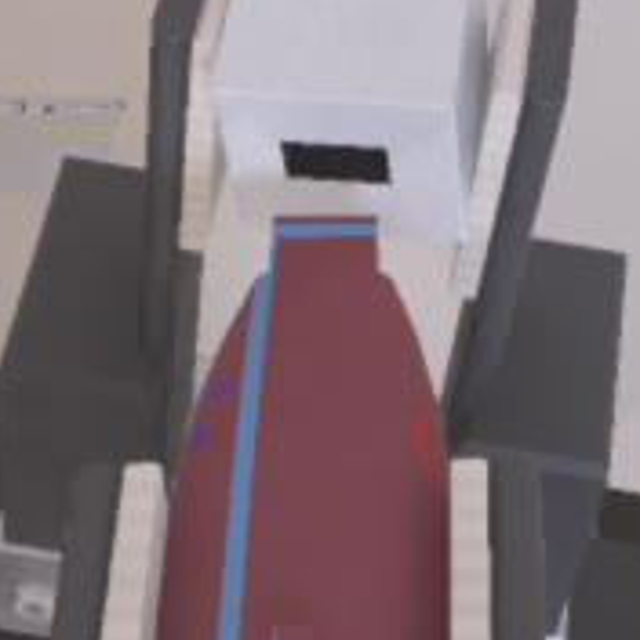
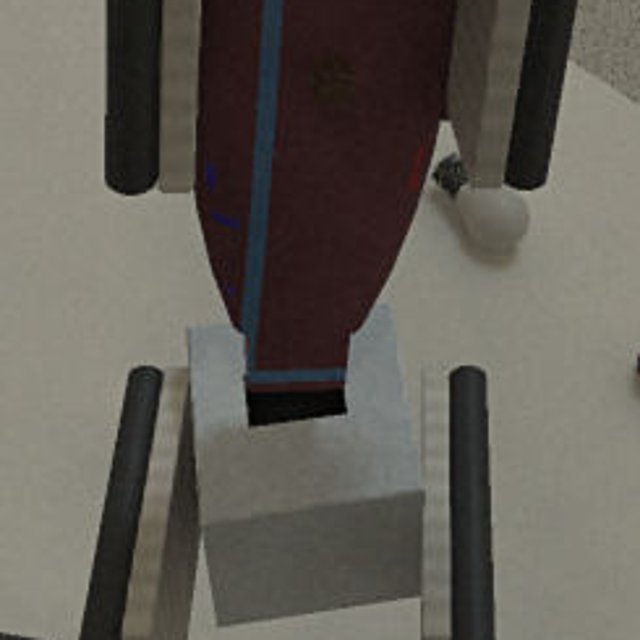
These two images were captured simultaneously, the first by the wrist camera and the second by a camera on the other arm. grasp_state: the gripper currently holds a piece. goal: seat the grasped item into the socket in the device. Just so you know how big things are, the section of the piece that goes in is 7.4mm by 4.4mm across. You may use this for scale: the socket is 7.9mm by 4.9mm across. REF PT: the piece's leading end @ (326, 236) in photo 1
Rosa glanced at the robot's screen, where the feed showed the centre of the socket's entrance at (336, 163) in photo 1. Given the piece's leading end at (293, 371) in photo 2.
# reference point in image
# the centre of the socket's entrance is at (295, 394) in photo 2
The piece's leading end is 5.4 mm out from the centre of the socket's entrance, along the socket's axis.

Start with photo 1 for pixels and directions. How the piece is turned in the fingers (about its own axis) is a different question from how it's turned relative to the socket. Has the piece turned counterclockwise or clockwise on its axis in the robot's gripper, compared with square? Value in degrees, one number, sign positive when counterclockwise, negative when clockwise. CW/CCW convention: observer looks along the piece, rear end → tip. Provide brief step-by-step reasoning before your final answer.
Across its tip, its midline runs from (274, 236) to (378, 235)
Square in the fingers, that would run from (274, 236) to (378, 235)
So it's rolled about 0°
So: 0

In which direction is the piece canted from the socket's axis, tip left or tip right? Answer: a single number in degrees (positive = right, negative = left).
-5

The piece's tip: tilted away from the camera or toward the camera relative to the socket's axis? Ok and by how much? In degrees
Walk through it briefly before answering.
If it were straight, the piece would be seen about 59° from end-on
It's seen about 45° from end-on
Its rear end leans 59 - 45 = 14° toward the camera, so its tip points away from the camera
So: away, 14°

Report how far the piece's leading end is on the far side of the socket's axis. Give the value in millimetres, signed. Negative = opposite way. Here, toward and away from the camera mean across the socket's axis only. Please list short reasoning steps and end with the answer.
Photo 1: tip at (326, 236), socket at (336, 163)
Photo 2: tip at (293, 371), socket at (295, 394)
Let g be the gap along the axis, d the offset away from photo 1's camera, and s the offset to the right in photo 1
s ≈ 0.3 mm
In photo 1 it looks 5.3 mm out along the axis: 0.84 g + 0.54 d = 5.3
In photo 2 it looks 1.7 mm out along the axis: 0.54 g - 0.83 d - 0.12 s = 1.7
Solving: g = 5.4 mm, d = 1.4 mm
So: 1.4
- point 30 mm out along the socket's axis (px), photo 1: (267, 548)
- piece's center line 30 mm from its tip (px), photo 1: (307, 584)
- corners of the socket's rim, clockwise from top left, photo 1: (278, 140), (387, 147), (392, 185), (286, 178)
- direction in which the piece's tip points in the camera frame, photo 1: [0.00, -0.63, 0.78]
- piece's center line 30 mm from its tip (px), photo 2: (321, 39)
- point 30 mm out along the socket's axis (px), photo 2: (276, 145)
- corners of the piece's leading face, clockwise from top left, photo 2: (243, 353), (338, 350), (344, 390), (247, 393)
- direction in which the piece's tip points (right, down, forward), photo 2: [-0.11, 0.86, 0.50]
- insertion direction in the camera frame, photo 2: [-0.02, 0.72, 0.69]
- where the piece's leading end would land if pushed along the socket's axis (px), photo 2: (296, 409)
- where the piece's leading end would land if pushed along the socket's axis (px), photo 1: (337, 173)

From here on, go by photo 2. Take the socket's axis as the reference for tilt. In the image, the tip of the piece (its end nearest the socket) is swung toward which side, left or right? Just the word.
left
